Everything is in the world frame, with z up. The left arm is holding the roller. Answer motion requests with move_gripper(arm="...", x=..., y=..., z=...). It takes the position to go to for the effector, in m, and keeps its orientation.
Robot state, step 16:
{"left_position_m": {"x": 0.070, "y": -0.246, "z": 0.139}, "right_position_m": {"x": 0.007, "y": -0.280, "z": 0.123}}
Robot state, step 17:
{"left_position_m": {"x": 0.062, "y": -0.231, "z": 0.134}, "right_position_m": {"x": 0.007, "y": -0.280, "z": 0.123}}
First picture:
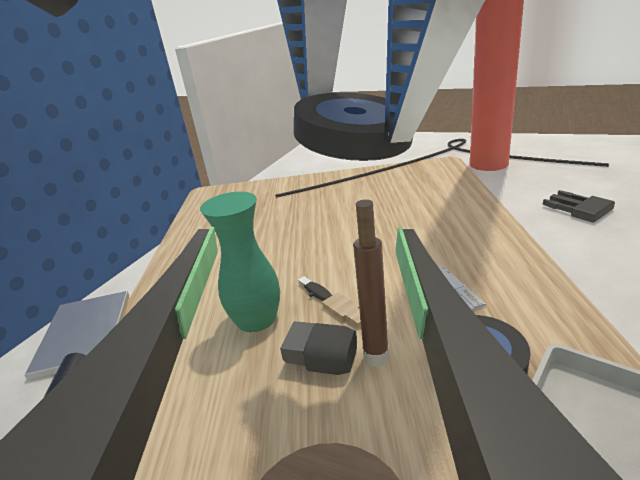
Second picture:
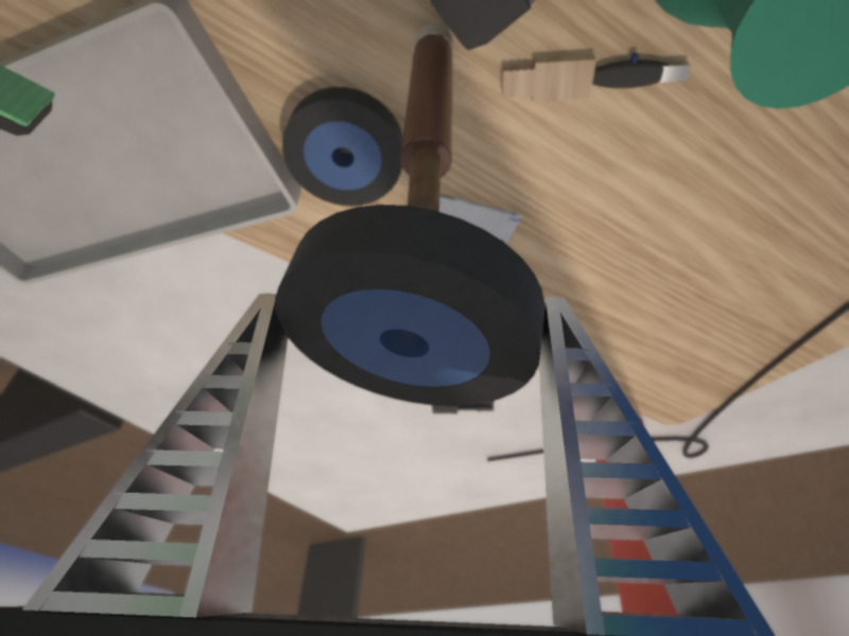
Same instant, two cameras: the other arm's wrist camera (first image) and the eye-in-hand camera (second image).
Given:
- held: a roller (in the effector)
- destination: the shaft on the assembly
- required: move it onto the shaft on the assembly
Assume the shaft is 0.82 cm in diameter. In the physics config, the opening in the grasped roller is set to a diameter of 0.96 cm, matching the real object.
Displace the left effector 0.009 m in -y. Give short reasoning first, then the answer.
Now at {"x": 0.062, "y": -0.231, "z": 0.134}
Move by {"x": 0.000, "y": -0.009, "z": 0.000}
x: 0.062 + 0.000 = 0.062
y: -0.231 - 0.009 = -0.240
z: 0.134 + 0.000 = 0.134
=> move_gripper(arm="left", x=0.062, y=-0.240, z=0.134)
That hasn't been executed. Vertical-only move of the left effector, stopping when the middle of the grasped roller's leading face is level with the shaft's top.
move_gripper(arm="left", x=0.062, y=-0.231, z=0.102)
